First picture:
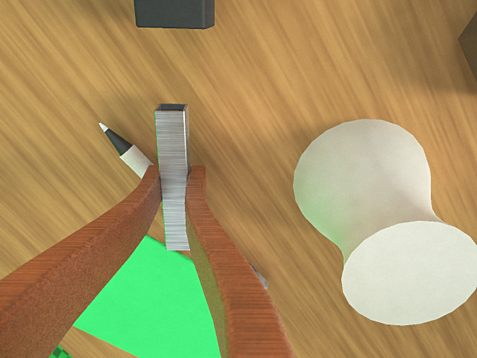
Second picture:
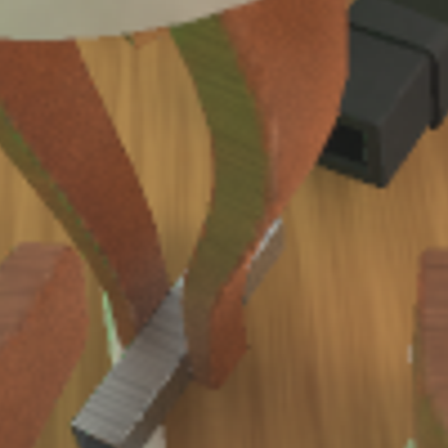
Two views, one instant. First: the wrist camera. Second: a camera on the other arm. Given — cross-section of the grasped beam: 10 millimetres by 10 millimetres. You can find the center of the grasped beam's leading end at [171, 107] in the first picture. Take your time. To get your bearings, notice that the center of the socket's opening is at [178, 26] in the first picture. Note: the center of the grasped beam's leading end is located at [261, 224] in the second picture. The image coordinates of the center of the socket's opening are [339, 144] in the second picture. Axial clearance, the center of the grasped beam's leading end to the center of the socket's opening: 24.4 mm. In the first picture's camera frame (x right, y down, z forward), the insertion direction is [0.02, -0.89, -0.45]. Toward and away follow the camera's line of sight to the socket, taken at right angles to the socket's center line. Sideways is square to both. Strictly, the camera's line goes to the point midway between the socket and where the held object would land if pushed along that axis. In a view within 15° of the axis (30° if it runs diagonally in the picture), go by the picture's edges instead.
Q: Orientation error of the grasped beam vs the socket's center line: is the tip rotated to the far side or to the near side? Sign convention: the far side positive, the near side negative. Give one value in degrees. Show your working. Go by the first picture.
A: Tip at [171, 107]
50 mm back along its center line: [179, 232]
If it were straight, that would be at [179, 233]
The difference has a component of 0.4 px to the far side
At about 1.45 px/mm, that's 0.4 / 1.45 = 0.3 mm
Its tail end leans asin(0.3 / 50) = 0° that way
So: 0

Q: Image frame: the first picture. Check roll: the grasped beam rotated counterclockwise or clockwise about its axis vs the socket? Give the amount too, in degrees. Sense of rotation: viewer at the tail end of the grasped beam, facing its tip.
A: 5° clockwise

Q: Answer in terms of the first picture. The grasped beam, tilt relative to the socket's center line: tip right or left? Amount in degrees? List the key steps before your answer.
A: Tip at [171, 107]
50 mm back along its center line: [179, 232]
If it were straight, that would be at [179, 233]
The difference has a component of 0.1 px right
At about 2.58 px/mm, that's 0.1 / 2.58 = 0.0 mm
Its tail end leans asin(0.0 / 50) = 0° that way
So: 0°

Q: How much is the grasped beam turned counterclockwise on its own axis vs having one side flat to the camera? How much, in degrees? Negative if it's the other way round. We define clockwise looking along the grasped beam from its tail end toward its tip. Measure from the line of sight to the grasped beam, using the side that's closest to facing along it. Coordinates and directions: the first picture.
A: 10
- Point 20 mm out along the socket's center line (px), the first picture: [181, 94]
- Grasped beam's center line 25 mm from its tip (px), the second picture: [191, 321]
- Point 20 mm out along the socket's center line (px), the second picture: [289, 213]
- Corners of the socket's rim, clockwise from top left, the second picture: [314, 117], [360, 134], [364, 169], [319, 153]
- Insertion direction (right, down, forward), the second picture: [0.43, -0.73, 0.52]
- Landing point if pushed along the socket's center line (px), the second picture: [324, 139]
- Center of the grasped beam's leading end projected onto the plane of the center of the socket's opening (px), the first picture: [166, 26]
